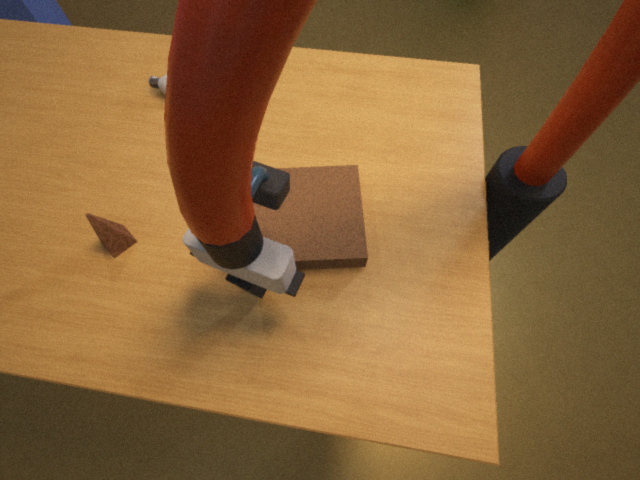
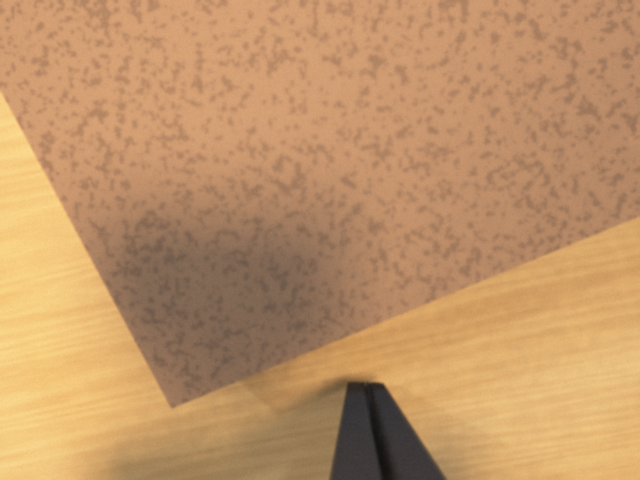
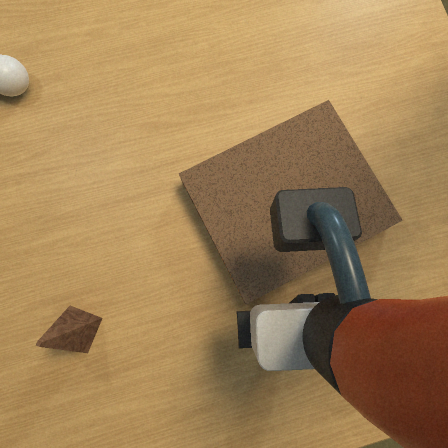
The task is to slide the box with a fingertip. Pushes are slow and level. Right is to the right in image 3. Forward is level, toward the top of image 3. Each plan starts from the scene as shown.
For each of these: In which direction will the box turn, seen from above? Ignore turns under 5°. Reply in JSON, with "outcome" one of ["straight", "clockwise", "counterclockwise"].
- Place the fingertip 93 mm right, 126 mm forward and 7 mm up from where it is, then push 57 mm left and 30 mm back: {"outcome": "clockwise"}
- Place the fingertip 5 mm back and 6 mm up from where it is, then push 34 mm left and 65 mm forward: {"outcome": "clockwise"}
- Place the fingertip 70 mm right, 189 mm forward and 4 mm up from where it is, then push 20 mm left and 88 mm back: {"outcome": "clockwise"}
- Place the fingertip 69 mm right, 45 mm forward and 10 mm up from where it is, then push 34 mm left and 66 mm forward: {"outcome": "counterclockwise"}
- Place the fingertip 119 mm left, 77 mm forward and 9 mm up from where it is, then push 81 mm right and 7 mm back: {"outcome": "counterclockwise"}
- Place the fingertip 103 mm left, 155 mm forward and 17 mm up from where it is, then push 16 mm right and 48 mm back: {"outcome": "counterclockwise"}
